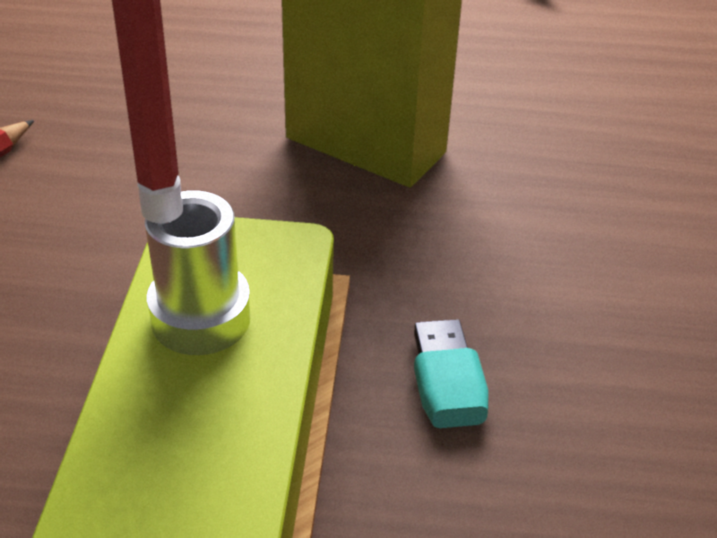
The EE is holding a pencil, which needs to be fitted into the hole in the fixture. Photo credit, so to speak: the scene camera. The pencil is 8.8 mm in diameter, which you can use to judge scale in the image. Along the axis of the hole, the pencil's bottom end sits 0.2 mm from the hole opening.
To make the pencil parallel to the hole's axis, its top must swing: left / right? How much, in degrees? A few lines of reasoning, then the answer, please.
Leading end at [162, 213]
30 mm back along its center line: [147, 92]
If it were straight, that would be at [146, 92]
The difference has a component of 1.6 px right
At about 5.27 px/mm, that's 1.6 / 5.27 = 0.3 mm
Its top leans asin(0.3 / 30) = 1° that way, so its leading end points left
Answer: 1° left
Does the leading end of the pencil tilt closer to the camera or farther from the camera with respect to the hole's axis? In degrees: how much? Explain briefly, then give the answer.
Leading end at [162, 213]
30 mm back along its center line: [147, 92]
If it were straight, that would be at [146, 92]
The difference has a component of 0.3 px closer to the camera
At about 2.78 px/mm, that's 0.3 / 2.78 = 0.1 mm
Its top leans asin(0.1 / 30) = 0° that way
Answer: 0°
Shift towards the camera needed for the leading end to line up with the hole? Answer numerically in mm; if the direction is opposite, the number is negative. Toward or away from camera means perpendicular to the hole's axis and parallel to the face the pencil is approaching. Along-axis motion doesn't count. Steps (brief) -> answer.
Leading end at [162, 213], hole at [189, 217]
Gap along the axis ≈ 0.2 mm
Pushed straight in, it lands at [162, 214]
Its miss has a component of 6.1 px farther from the camera
Scale that way ≈ 2.94 px/mm
Offset = 6.1 / 2.94 = 2.1 mm
Answer: 2.1
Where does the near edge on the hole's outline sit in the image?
[192, 234]
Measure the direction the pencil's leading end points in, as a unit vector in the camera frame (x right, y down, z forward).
[-0.04, 0.74, 0.67]
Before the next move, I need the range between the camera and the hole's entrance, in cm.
21.6 cm
